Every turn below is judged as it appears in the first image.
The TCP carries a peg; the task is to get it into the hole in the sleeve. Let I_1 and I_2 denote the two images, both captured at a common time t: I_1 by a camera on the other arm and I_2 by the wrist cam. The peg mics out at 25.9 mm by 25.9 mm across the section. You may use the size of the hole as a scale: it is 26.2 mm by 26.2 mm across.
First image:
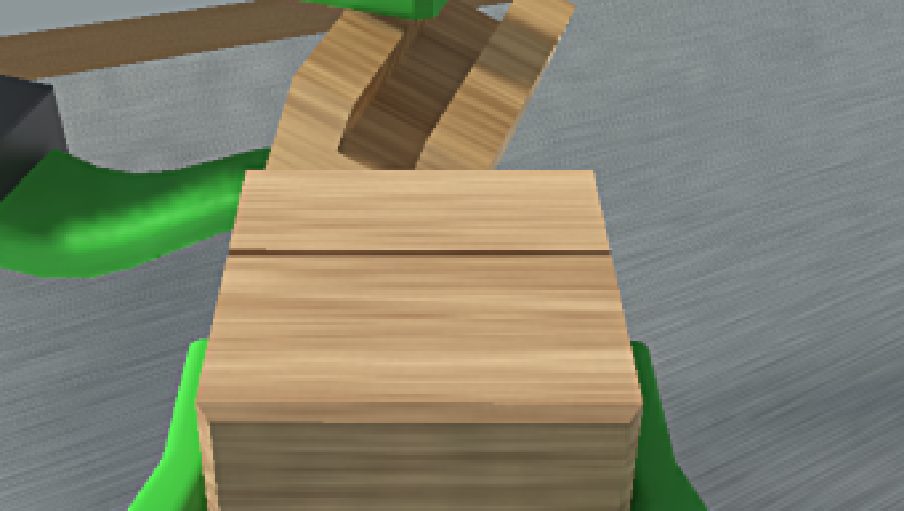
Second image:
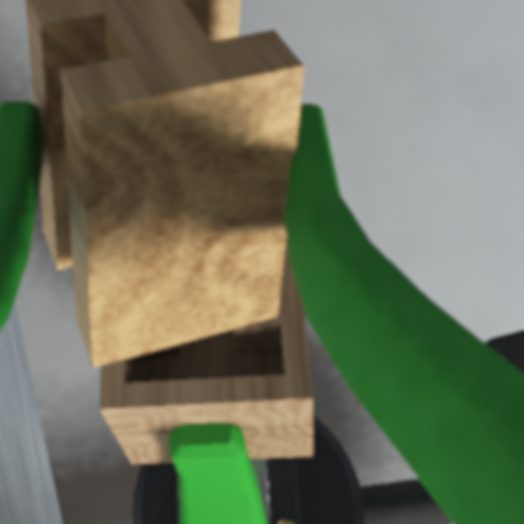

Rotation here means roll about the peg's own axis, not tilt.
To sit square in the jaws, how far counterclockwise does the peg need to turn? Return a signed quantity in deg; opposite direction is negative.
20
